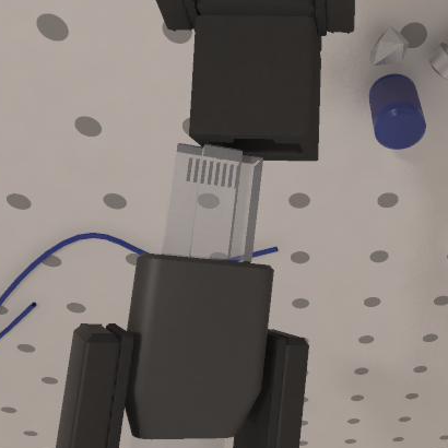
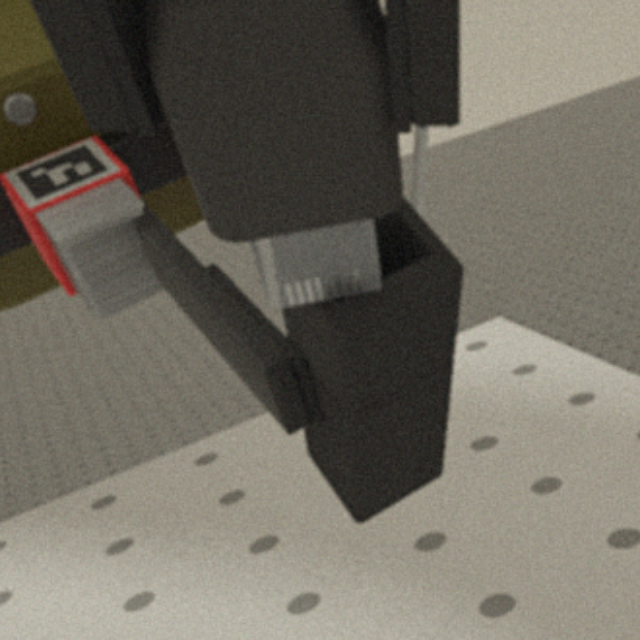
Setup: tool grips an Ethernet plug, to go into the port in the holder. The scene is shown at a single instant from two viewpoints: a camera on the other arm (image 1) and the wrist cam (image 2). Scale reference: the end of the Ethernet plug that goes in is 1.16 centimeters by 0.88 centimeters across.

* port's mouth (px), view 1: (259, 149)
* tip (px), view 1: (218, 154)
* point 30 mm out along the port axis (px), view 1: (249, 366)
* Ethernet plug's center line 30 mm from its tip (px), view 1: (191, 370)
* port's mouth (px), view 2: (367, 254)
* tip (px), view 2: (321, 275)
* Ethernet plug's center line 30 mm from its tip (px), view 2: (268, 35)
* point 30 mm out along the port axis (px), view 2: (357, 9)
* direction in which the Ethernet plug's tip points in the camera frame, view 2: [0.00, 0.44, 0.90]
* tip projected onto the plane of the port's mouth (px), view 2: (322, 280)
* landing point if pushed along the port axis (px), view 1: (218, 148)

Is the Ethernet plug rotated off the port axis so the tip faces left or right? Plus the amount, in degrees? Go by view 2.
right, 4°

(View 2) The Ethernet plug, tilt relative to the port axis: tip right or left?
right

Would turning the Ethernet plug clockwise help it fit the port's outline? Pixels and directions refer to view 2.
No.

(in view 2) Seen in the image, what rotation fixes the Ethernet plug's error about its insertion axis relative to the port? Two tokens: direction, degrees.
anticlockwise 22

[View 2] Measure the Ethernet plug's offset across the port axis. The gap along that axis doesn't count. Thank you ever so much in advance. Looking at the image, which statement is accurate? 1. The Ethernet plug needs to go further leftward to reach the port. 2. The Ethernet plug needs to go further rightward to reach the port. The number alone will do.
2

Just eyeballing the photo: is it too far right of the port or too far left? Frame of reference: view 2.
It's too far left.

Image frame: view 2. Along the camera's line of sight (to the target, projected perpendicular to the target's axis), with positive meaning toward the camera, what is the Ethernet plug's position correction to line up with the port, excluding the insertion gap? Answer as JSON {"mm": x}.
{"mm": -3.1}

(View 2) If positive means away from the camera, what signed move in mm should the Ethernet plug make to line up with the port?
+3.1 mm
